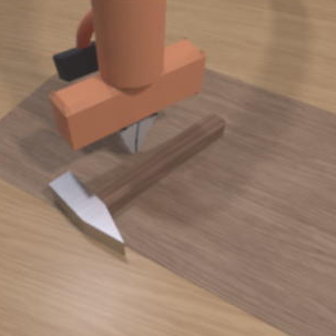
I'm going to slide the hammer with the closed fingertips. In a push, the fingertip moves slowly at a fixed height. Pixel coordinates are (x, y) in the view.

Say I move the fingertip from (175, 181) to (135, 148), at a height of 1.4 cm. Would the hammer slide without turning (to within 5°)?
No.
